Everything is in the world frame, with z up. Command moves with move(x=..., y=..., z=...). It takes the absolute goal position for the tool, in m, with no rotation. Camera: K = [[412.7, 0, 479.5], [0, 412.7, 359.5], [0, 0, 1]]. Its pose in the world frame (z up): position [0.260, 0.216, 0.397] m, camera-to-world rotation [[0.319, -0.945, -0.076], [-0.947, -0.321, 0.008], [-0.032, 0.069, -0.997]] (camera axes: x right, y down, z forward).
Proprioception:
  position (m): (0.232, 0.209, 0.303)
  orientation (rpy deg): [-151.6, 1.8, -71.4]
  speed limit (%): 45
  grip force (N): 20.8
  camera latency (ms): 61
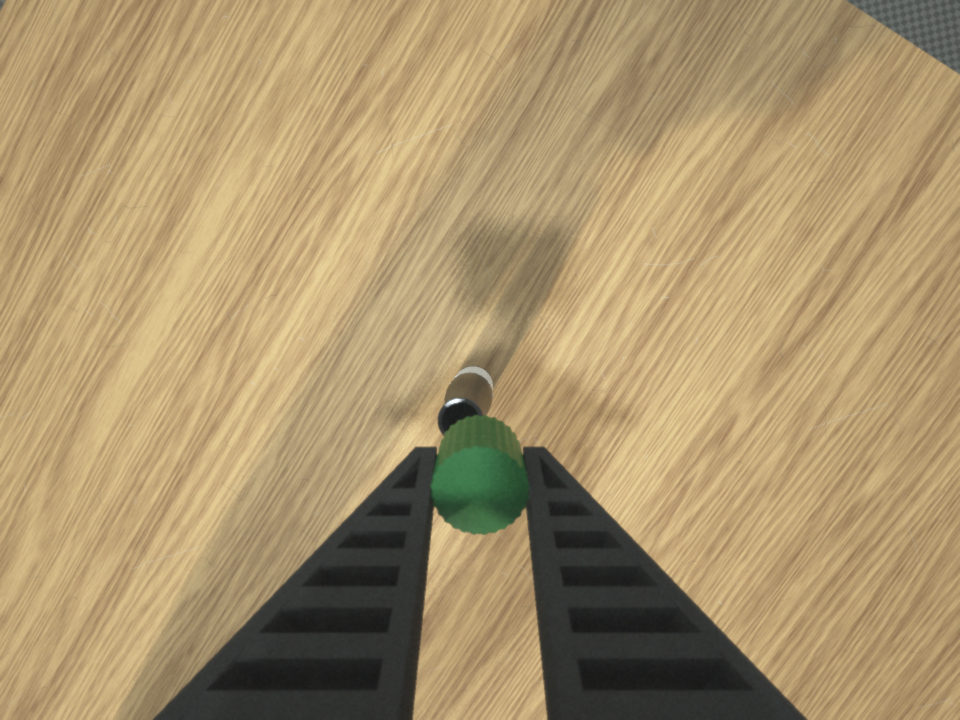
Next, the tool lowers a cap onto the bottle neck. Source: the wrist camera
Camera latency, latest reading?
61 ms
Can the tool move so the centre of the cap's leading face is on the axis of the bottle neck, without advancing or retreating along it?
move(x=0.232, y=0.216, z=0.303)
